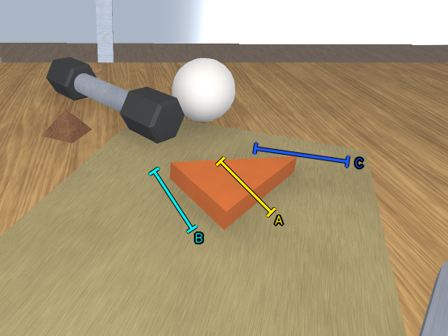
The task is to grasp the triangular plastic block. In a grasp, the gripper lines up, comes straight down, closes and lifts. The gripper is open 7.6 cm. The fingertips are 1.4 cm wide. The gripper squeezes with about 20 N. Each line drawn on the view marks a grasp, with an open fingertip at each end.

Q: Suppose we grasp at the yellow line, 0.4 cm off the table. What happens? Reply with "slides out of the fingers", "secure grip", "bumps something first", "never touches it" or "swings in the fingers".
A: secure grip
